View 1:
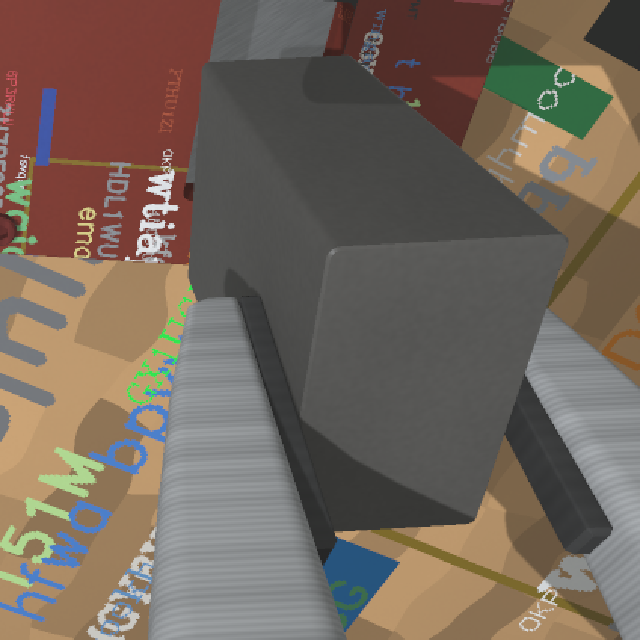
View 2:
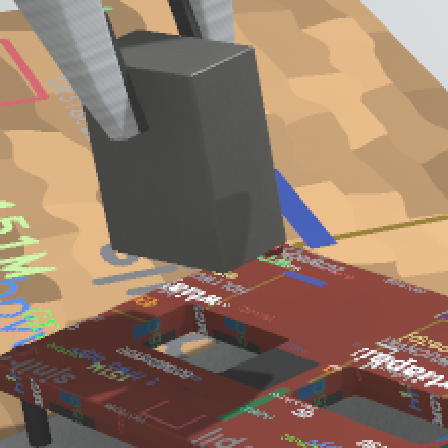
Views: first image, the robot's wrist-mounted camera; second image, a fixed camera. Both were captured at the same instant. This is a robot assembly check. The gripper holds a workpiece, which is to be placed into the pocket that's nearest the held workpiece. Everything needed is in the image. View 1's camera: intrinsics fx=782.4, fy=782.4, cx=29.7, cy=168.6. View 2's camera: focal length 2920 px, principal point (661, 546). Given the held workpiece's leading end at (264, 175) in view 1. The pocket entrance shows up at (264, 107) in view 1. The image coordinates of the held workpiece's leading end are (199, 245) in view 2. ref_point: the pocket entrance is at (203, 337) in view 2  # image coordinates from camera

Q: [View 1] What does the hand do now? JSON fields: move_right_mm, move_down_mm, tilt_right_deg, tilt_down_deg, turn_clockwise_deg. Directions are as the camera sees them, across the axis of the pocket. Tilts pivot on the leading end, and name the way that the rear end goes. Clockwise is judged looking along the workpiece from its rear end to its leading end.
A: {"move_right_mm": 5.3, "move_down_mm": -2.7, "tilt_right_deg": -1, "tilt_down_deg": -1, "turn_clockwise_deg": 7}
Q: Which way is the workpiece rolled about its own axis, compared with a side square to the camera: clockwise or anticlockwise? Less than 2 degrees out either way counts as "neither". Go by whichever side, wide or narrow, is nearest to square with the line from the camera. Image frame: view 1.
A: Clockwise
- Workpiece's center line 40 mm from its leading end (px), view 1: (390, 371)
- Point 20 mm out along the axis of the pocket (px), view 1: (306, 160)
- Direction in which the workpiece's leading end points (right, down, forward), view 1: [-0.04, -0.46, 0.88]
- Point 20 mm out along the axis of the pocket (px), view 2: (189, 252)
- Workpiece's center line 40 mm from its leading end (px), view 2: (166, 70)
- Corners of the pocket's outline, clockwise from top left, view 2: (115, 334), (189, 303), (292, 339), (218, 373)
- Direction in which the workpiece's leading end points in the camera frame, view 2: [0.10, 0.88, 0.47]
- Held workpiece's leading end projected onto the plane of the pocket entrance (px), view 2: (211, 326)
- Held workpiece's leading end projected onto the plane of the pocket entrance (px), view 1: (230, 123)
